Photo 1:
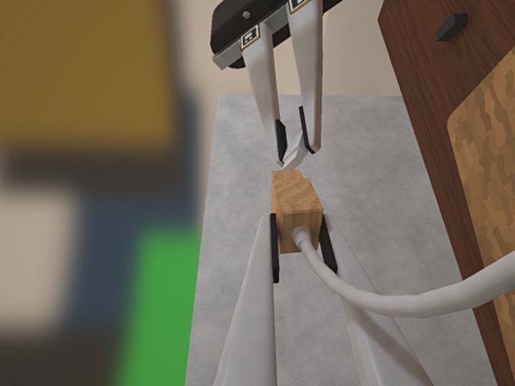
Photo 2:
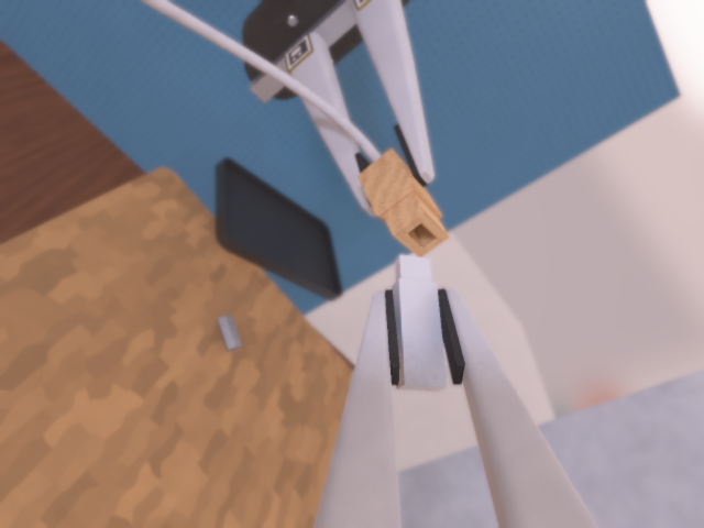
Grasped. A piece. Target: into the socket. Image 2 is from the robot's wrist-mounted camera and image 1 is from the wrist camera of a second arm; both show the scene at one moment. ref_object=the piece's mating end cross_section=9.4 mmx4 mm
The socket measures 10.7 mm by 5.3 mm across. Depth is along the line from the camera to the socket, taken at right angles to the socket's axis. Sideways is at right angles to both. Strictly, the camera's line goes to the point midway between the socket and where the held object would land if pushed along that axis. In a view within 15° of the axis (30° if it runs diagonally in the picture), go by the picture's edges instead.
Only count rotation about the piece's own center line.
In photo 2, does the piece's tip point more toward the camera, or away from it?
away

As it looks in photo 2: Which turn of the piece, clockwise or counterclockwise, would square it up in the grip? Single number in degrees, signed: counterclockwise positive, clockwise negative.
+18

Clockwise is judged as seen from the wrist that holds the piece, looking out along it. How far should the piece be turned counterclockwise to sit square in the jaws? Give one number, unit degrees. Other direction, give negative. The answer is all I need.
+18
